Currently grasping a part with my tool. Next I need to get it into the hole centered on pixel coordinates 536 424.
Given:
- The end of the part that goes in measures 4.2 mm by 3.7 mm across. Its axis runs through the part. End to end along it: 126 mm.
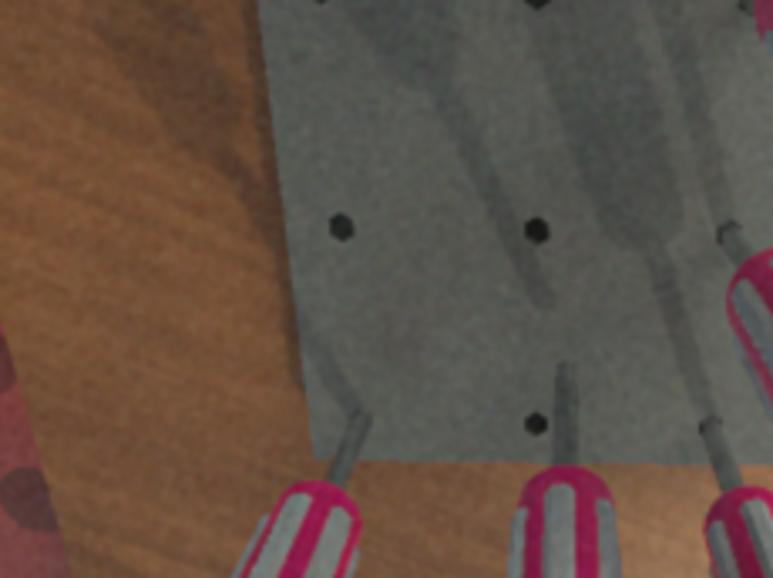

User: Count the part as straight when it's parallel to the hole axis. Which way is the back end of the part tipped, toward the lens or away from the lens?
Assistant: Away from the lens

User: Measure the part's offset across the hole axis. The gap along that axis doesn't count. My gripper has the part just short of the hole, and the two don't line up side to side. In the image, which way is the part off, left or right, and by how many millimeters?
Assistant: Right, 5.5 mm

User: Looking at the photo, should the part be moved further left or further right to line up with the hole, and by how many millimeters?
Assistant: Further left, 5.5 mm

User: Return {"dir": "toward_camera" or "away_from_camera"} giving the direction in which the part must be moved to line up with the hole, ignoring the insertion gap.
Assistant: {"dir": "away_from_camera"}

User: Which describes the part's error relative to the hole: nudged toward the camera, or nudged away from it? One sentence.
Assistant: It's nudged toward the camera.
